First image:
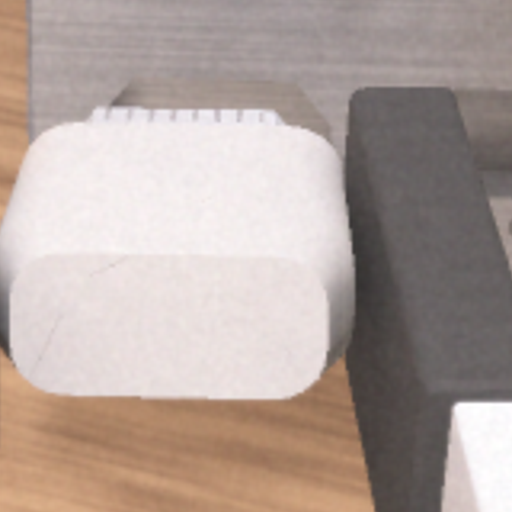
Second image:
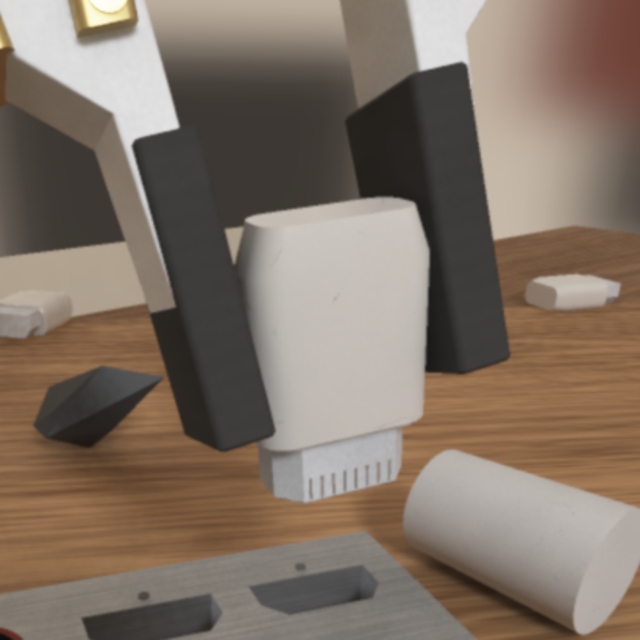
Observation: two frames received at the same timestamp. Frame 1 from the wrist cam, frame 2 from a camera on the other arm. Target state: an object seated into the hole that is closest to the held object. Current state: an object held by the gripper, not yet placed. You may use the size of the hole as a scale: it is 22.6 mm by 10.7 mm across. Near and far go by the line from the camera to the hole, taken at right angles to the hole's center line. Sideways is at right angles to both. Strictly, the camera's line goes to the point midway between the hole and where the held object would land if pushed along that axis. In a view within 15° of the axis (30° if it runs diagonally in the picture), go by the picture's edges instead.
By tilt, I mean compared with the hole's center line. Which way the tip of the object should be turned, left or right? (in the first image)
It should be turned to the right.
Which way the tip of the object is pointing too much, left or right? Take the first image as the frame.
It points too much to the left.
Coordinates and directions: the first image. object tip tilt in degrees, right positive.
-5.1
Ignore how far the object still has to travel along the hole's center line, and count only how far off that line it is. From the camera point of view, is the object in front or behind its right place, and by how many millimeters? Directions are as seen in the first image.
In front, 3.3 mm
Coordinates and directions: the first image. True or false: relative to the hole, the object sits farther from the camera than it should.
False
